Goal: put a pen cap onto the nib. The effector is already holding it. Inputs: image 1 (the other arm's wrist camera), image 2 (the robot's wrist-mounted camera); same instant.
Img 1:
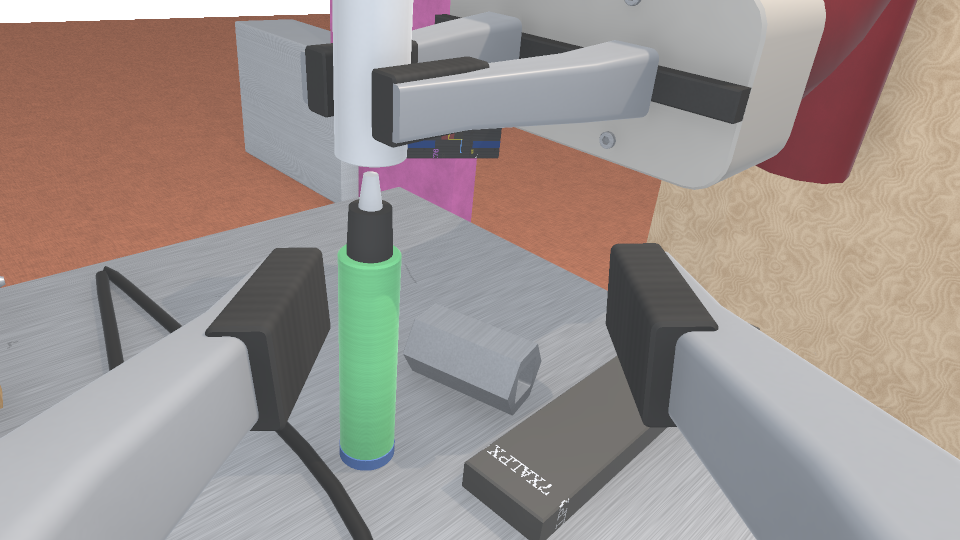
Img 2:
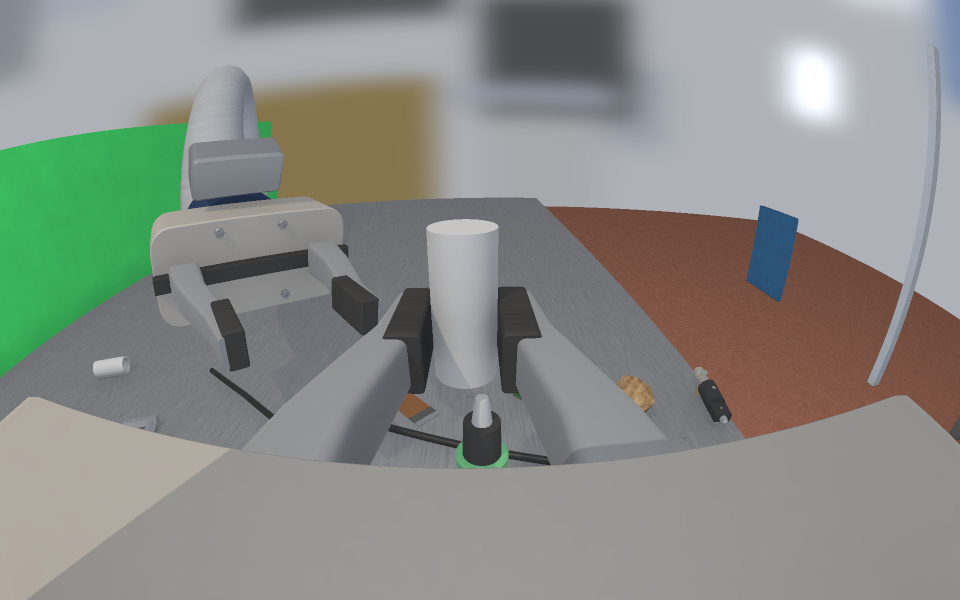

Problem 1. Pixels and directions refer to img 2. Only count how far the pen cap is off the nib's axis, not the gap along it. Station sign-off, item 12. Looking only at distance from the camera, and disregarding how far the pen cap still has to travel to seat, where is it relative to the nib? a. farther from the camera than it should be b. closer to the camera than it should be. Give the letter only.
a
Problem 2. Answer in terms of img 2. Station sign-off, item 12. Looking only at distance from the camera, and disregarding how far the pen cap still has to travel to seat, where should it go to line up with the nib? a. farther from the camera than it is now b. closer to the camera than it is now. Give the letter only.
b
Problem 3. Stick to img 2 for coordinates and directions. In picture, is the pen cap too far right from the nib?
No
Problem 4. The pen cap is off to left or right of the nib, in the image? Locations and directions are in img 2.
Left
